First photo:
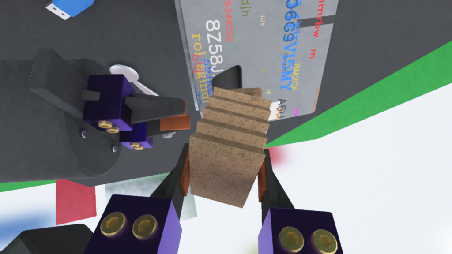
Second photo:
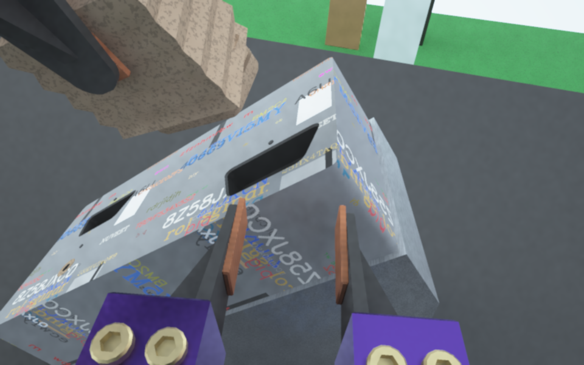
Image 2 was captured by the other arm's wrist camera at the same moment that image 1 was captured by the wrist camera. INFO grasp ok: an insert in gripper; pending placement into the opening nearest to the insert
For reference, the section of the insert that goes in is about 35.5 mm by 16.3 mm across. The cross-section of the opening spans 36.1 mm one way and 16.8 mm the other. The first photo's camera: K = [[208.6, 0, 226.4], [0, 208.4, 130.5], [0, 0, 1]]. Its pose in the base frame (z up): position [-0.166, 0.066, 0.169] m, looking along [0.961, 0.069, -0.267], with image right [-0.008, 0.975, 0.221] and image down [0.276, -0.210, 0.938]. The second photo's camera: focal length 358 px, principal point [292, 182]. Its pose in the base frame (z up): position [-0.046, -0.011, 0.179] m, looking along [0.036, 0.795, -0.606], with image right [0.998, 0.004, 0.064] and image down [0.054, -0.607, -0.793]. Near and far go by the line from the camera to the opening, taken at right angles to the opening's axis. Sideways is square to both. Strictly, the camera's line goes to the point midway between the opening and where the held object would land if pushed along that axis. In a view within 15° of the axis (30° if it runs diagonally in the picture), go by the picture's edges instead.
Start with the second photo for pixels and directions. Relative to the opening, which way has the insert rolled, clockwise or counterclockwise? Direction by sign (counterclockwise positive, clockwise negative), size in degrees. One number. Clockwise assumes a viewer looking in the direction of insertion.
-11
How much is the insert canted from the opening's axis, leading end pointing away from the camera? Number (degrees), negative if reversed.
27
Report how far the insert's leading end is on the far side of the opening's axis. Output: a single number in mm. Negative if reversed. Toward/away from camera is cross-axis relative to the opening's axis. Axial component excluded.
2.0
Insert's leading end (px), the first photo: [239, 112]
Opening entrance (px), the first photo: [228, 96]
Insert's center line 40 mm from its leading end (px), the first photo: [219, 181]
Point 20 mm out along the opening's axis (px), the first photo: [236, 113]
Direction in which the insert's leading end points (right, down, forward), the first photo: [0.23, -0.70, 0.68]
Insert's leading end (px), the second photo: [203, 102]
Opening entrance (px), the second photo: [266, 162]
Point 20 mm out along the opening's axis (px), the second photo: [225, 111]
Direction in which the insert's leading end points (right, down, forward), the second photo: [0.41, 0.40, 0.82]
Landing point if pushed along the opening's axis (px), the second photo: [257, 167]
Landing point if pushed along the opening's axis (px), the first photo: [228, 91]
